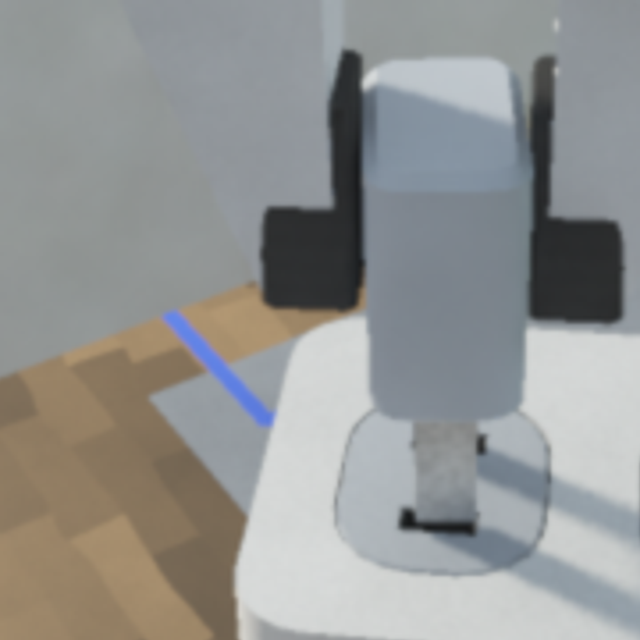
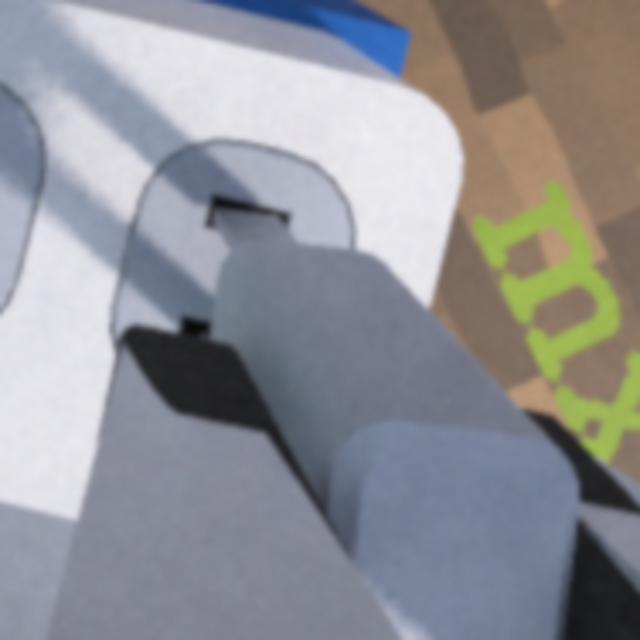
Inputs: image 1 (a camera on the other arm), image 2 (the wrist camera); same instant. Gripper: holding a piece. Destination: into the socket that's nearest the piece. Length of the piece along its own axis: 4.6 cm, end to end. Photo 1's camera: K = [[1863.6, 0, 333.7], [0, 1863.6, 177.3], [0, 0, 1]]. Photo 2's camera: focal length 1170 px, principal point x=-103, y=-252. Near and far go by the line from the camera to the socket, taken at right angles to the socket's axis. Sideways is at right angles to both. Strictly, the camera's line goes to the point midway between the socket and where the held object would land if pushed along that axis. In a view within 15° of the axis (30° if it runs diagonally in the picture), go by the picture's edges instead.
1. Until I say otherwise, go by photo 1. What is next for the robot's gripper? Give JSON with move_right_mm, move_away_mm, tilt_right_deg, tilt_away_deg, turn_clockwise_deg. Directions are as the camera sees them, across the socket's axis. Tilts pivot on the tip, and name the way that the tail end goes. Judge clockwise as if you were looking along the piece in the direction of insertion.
{"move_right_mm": 0.1, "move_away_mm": 0.4, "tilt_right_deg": 0, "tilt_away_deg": 0, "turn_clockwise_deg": 8}
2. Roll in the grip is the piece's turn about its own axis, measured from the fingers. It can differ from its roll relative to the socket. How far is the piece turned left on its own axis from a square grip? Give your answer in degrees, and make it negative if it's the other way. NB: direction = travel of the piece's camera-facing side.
-6.0
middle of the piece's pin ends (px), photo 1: x=443, y=477
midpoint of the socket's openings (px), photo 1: x=444, y=480
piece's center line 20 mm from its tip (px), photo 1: x=443, y=330
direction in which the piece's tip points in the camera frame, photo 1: [0.03, 0.83, 0.55]
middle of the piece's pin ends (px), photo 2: x=237, y=280
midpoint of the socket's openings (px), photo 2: x=232, y=280
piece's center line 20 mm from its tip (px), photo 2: x=305, y=390
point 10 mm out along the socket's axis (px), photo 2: x=263, y=330
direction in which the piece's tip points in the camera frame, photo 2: [0.00, 0.00, 1.00]
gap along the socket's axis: 0.8 mm
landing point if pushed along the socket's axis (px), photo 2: x=234, y=276
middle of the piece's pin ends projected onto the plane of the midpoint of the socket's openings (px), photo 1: x=443, y=483
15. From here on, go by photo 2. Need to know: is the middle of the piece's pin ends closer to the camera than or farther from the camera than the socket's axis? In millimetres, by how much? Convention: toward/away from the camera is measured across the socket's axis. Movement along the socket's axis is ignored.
0.2 mm closer
